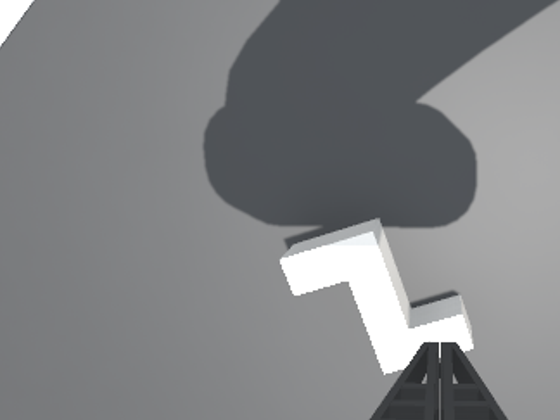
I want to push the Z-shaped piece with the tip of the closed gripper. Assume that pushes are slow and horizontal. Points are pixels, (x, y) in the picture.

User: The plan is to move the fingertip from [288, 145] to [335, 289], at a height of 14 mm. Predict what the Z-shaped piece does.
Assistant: It slides, and turns counterclockwise by about 15° (seen from above).
